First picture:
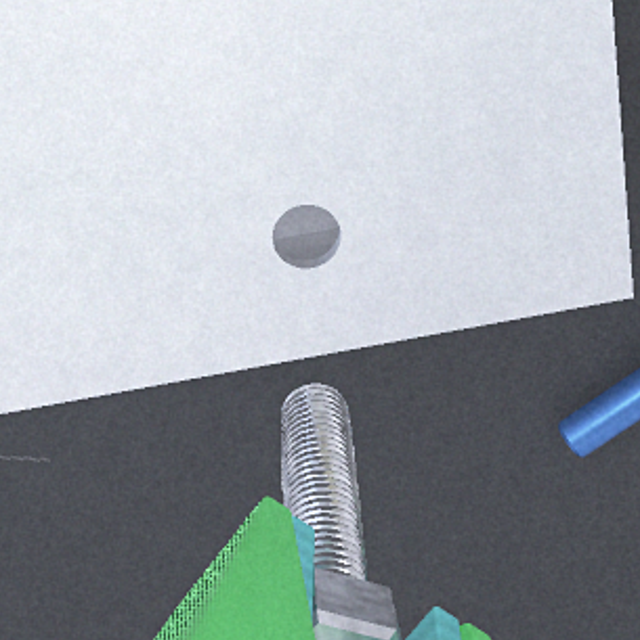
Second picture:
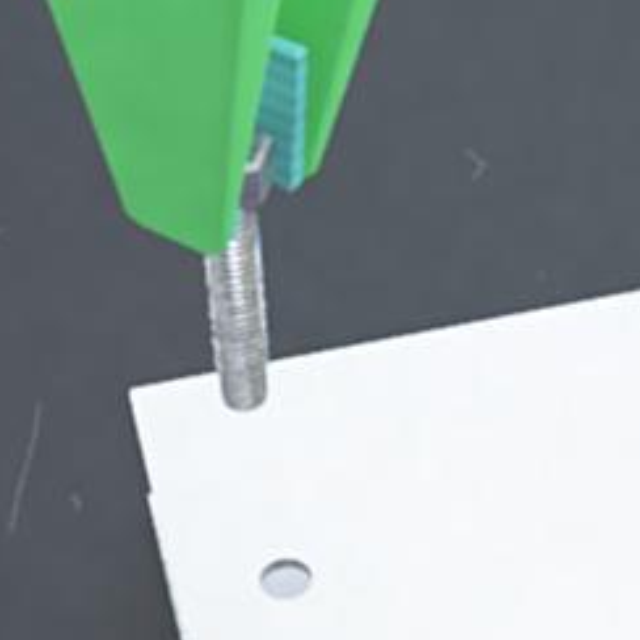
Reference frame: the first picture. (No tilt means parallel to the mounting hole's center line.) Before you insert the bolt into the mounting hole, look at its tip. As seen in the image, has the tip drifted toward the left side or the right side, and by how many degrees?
The right side, 1.7 degrees
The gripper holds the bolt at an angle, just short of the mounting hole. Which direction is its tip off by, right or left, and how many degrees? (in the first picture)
Right, 1.7 degrees
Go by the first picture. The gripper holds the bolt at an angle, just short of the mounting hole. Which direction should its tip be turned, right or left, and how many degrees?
Left, 1.7 degrees
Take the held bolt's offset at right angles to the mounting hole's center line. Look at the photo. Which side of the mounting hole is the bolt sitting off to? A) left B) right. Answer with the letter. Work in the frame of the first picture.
A
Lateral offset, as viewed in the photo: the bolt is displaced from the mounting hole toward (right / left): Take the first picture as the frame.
Left
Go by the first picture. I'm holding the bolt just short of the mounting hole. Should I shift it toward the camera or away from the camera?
I should shift it toward the camera.
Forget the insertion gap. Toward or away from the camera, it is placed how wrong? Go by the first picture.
Too far away from the camera
